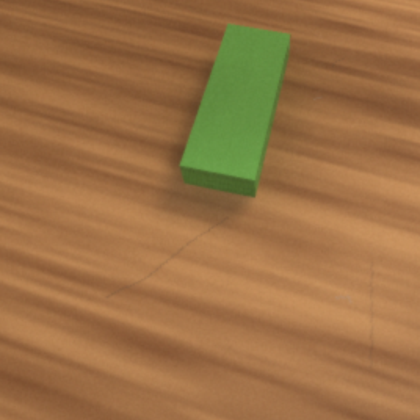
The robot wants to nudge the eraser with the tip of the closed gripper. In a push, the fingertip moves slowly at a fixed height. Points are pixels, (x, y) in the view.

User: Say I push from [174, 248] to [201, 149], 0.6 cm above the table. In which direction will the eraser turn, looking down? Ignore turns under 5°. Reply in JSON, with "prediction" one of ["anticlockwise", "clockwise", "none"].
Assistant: {"prediction": "clockwise"}
